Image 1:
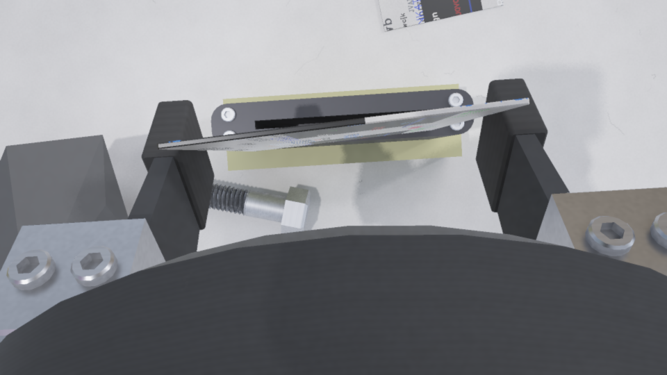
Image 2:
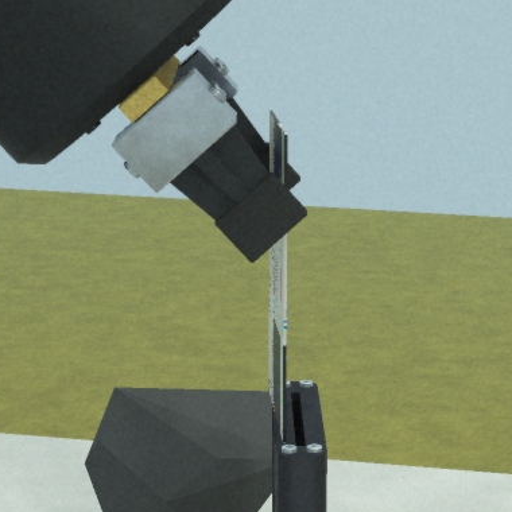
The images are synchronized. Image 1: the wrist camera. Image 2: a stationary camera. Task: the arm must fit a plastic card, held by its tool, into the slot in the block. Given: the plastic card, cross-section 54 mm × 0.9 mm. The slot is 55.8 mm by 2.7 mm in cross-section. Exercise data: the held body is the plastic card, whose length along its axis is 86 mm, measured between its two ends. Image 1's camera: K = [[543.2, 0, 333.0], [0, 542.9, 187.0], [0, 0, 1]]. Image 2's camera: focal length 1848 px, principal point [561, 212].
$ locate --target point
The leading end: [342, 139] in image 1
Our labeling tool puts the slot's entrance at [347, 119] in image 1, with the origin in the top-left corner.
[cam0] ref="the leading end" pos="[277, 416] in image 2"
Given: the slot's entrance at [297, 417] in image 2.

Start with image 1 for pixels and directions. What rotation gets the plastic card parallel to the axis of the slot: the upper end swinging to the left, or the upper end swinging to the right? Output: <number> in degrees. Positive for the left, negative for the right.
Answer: 0
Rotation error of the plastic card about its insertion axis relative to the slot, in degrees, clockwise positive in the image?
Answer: -3
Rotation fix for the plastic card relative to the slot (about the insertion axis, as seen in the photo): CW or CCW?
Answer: CW
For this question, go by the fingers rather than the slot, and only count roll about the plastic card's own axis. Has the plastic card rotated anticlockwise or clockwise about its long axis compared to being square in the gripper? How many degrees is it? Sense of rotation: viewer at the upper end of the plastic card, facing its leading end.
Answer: 3 deg anticlockwise
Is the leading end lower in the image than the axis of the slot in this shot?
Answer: Yes
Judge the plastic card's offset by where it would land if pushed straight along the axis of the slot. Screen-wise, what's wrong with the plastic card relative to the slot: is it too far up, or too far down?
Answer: It's too far down on the screen.
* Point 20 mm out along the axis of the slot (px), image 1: [347, 114]
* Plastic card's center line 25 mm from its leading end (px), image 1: [342, 136]
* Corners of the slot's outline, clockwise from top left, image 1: [254, 120], [439, 108], [439, 117], [255, 129]
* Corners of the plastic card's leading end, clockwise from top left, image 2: [269, 392], [272, 392], [285, 441], [282, 441]
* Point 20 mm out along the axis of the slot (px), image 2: [298, 350]
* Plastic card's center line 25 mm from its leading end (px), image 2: [277, 332]
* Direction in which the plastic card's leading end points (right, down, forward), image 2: [-0.03, 0.99, 0.17]
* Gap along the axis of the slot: 0 mm
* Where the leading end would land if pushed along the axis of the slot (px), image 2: [277, 416]
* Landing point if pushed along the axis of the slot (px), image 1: [342, 139]
